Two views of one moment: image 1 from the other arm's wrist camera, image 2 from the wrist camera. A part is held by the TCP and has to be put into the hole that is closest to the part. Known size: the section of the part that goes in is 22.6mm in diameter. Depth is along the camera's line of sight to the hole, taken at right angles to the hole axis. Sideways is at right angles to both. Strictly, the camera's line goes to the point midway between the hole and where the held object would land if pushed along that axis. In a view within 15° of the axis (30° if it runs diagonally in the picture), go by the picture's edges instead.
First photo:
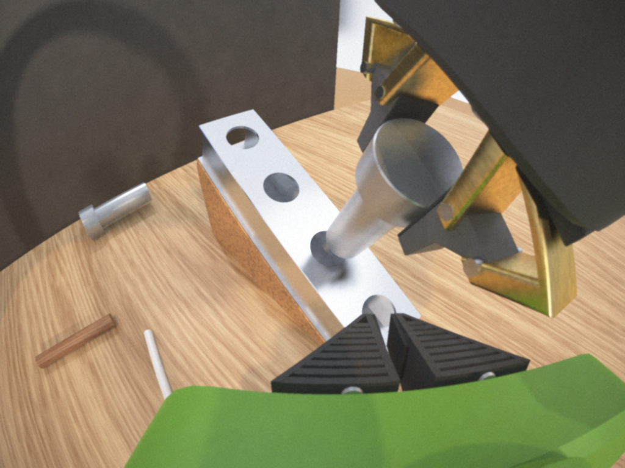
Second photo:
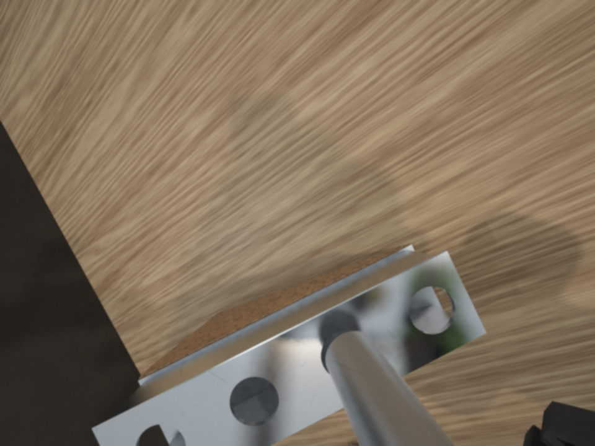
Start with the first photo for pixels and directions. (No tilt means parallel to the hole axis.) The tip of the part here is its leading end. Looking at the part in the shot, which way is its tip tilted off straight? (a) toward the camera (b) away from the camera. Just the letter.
b
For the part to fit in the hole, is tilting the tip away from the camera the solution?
No
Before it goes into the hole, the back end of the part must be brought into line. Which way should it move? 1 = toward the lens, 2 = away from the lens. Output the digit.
2
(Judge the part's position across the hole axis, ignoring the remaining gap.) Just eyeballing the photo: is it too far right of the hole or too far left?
It's too far right.
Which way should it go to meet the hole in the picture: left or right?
Left
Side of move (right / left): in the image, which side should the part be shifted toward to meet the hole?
Left
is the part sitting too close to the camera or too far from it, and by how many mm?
too far from the camera, 5 mm
